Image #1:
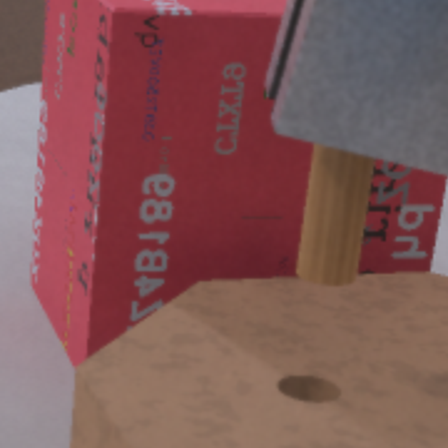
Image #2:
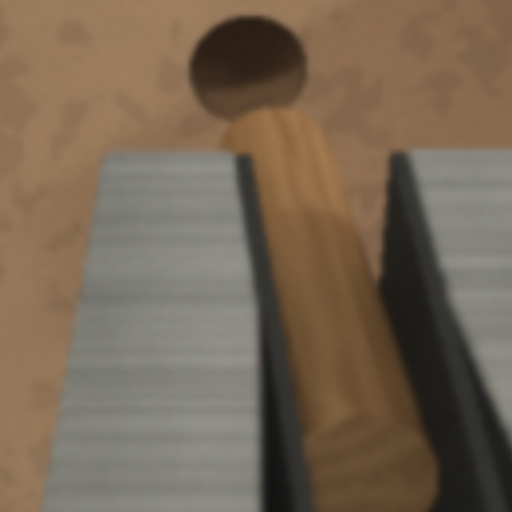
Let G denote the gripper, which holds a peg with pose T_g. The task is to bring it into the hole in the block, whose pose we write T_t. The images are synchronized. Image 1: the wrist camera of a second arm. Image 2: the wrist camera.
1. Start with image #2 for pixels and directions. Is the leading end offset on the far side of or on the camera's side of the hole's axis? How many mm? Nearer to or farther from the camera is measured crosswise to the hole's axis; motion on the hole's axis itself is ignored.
0 mm
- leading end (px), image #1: (326, 275)
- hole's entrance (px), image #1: (309, 388)
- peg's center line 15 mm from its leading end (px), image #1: (342, 168)
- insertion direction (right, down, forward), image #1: [-0.08, 0.89, 0.45]
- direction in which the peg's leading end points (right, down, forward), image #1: [-0.08, 0.89, 0.45]
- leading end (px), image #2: (273, 160)
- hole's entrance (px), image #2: (248, 70)
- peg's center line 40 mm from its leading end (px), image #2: (355, 460)
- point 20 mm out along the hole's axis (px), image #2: (276, 178)
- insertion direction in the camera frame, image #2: [0.05, -0.36, 0.93]
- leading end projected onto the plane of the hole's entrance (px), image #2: (248, 70)
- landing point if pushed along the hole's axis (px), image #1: (309, 388)
